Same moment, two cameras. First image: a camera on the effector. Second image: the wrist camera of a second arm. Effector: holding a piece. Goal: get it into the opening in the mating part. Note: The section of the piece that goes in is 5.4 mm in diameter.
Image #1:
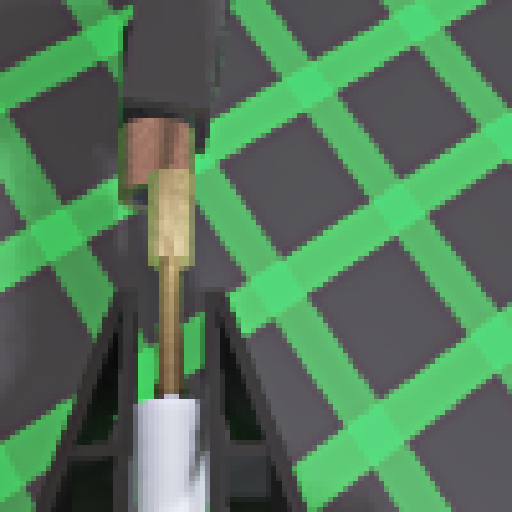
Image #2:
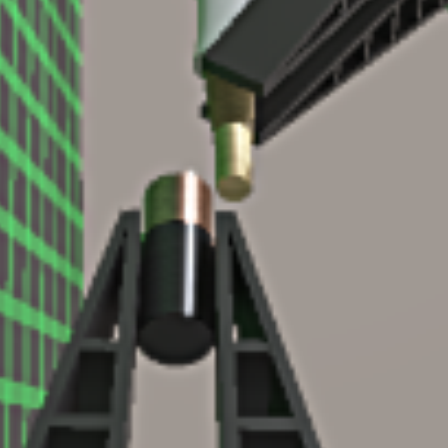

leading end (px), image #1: (169, 175)
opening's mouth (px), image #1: (155, 198)
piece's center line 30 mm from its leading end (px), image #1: (170, 436)
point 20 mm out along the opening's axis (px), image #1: (154, 360)
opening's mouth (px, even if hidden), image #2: (178, 198)
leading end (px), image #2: (234, 189)
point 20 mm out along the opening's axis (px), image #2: (180, 104)
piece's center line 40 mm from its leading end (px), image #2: (227, 19)
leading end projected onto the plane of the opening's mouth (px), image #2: (234, 189)
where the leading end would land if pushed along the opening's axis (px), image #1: (169, 174)

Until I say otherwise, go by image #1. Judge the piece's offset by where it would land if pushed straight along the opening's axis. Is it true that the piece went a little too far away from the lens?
No

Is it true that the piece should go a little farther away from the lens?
Yes

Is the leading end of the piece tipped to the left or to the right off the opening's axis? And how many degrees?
0 degrees

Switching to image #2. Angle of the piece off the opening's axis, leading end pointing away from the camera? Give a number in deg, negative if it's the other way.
0
